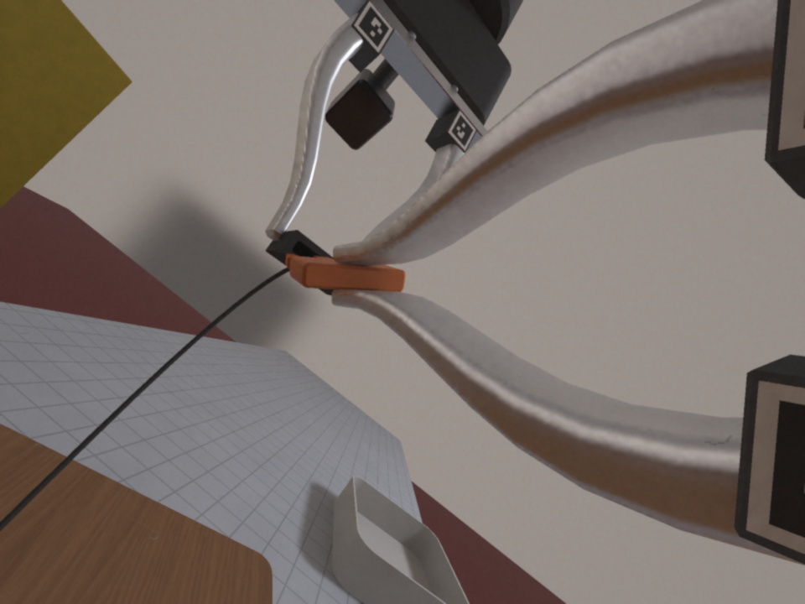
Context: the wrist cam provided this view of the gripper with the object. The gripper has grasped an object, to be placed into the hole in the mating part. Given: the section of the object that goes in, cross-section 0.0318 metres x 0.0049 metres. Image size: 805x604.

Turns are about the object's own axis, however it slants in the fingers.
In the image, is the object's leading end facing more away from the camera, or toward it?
away
